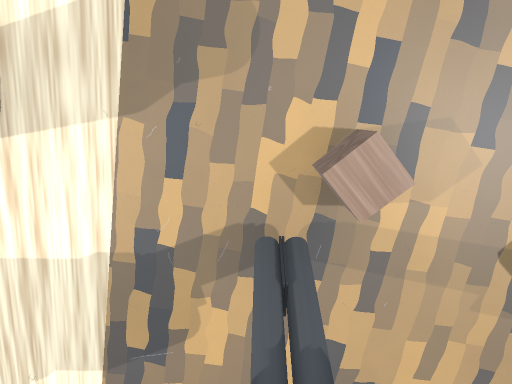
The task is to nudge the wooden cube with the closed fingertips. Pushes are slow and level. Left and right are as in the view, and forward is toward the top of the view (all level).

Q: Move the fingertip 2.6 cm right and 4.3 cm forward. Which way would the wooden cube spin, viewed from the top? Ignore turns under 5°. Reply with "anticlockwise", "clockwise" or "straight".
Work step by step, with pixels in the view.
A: The push goes from (280, 252) to (339, 165).
In the view, it goes mostly up.
The center of mass is at (359, 173).
The push's line passes left of the center of mass.
Pushing up, left of the center of mass, turns it clockwise.
Answer: clockwise
